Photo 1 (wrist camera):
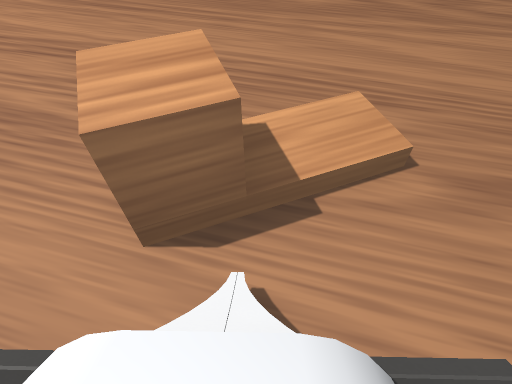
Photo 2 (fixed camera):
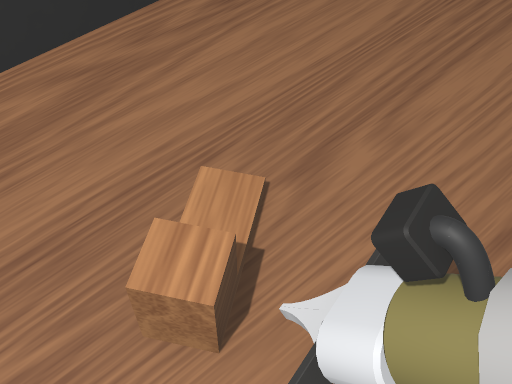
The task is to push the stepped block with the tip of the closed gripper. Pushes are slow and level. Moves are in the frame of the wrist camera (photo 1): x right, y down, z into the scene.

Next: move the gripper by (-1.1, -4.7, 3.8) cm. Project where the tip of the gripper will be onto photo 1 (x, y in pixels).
(220, 171)

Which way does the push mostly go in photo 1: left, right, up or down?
up

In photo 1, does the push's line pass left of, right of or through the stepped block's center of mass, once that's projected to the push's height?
Through it

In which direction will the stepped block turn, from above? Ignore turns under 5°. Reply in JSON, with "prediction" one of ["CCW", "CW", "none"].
{"prediction": "none"}

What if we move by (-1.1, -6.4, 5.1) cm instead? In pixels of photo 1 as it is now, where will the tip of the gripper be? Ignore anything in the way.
(223, 142)

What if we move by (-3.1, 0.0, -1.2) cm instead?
(149, 291)
